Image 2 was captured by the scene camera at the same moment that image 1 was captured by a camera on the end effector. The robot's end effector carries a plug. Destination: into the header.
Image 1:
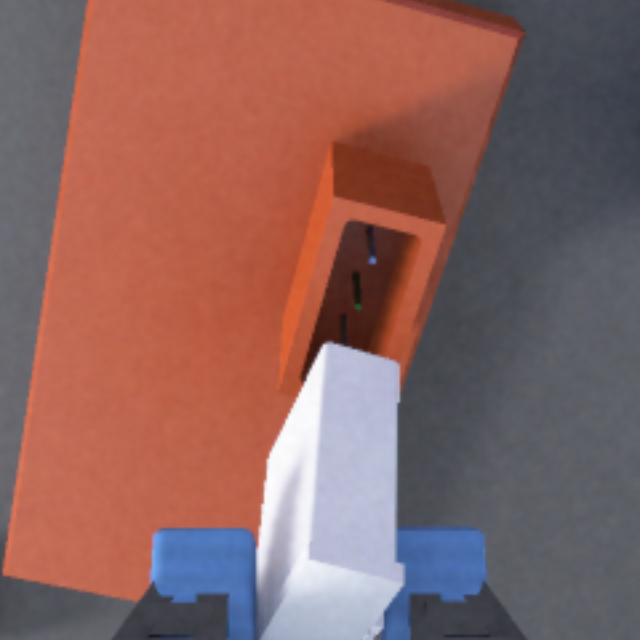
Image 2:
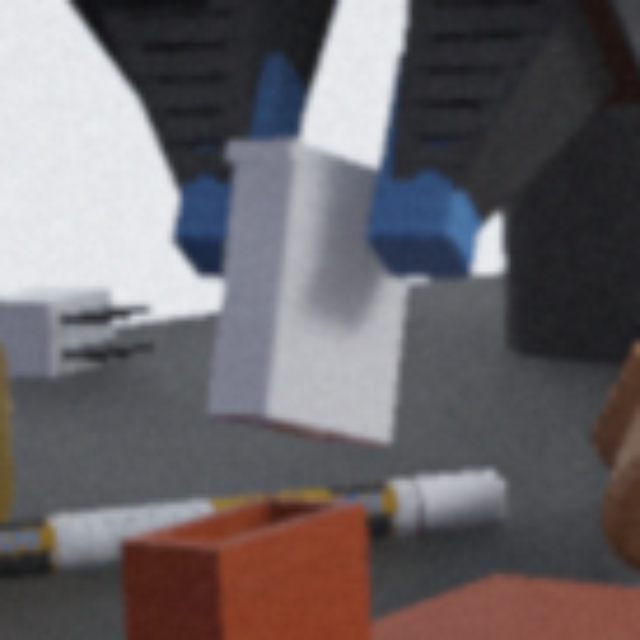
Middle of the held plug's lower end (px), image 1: (330,412)
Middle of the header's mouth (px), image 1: (358,312)
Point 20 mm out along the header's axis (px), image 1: (365,399)
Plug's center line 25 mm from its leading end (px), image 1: (317,601)
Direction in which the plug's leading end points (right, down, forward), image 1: [0.06, -0.73, 0.68]
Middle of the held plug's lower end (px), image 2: (299,430)
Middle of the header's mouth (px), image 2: (244,520)
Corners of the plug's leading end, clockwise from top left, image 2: (204,415), (265,418), (392,445), (332,442)
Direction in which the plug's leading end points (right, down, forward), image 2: [-0.11, 0.99, -0.07]
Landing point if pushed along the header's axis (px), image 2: (303,505)
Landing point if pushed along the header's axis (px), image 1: (329,378)

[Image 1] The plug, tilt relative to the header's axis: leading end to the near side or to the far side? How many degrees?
Near side, 16 deg

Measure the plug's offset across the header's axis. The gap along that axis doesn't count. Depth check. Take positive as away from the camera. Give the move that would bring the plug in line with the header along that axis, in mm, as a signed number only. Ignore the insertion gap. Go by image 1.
-8.4

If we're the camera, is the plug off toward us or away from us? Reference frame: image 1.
away from us

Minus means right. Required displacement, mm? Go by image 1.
-3.7 mm

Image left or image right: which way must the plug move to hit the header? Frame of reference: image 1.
Image right

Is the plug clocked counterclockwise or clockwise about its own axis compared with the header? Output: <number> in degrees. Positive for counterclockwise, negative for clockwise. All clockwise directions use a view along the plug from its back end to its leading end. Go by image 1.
-5

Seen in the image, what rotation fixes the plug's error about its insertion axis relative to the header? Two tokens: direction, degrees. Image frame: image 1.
anticlockwise 5

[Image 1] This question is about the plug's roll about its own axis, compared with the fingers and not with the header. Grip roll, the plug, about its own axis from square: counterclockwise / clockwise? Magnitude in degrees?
Clockwise, 19 deg
